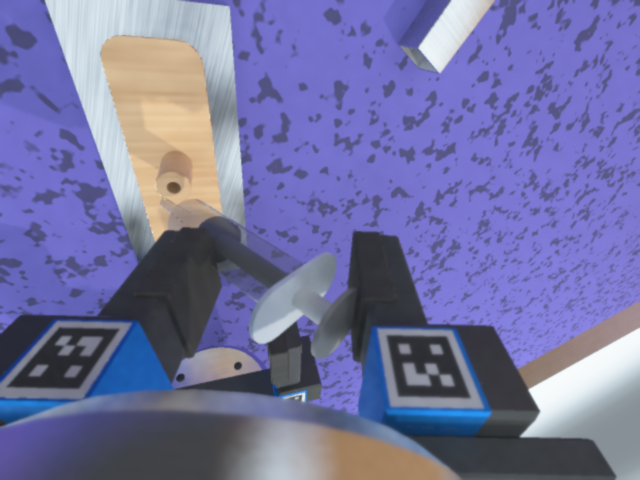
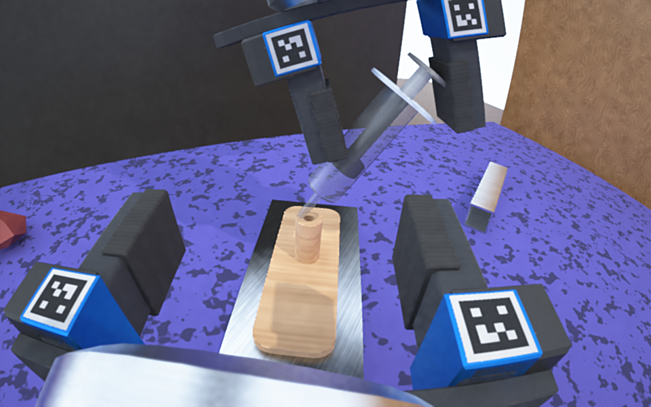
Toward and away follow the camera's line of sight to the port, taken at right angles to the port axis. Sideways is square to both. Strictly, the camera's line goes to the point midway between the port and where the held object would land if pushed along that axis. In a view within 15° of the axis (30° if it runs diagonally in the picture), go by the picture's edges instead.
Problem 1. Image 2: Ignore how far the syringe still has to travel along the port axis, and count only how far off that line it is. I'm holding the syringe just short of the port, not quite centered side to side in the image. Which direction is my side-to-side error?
Leftward.
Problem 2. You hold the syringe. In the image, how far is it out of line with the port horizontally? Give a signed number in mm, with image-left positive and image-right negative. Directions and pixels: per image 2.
+5 mm
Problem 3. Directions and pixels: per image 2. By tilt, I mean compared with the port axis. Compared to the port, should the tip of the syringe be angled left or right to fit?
Right.
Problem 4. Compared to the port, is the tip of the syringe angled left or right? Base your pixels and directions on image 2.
Left.
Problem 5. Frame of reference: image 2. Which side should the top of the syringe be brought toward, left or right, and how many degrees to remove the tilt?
Left, 32°
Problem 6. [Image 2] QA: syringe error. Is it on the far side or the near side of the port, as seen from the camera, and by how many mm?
Near side, 4 mm
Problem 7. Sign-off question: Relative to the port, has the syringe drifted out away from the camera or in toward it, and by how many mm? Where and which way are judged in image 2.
In toward the camera, 4 mm
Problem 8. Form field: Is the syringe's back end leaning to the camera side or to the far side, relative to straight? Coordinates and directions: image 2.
The back end leans 2° to the camera side.
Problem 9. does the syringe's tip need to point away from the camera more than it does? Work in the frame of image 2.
no
